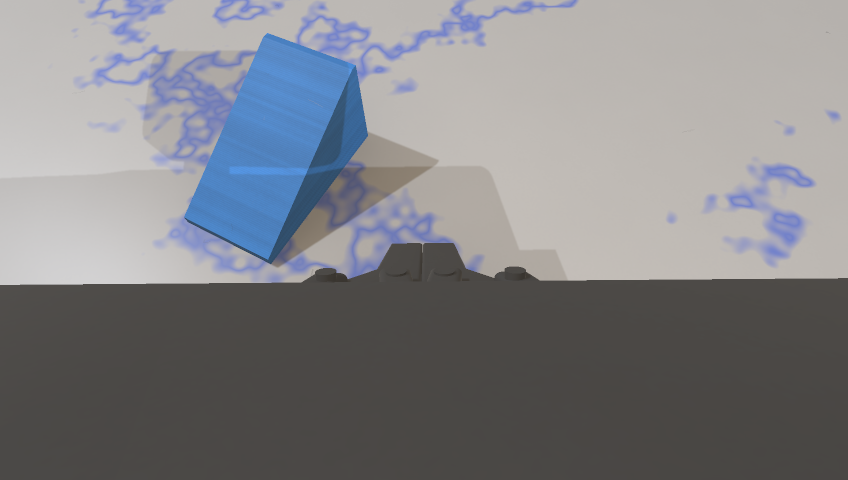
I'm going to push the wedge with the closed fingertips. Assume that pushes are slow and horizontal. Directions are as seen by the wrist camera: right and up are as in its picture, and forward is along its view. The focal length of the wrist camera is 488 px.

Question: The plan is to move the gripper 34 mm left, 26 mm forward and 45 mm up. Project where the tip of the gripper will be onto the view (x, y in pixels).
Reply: (320, 126)

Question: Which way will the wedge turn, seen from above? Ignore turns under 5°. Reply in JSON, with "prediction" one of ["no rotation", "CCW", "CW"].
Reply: {"prediction": "CCW"}

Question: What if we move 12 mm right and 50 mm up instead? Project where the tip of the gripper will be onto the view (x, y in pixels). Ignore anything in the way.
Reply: (467, 87)
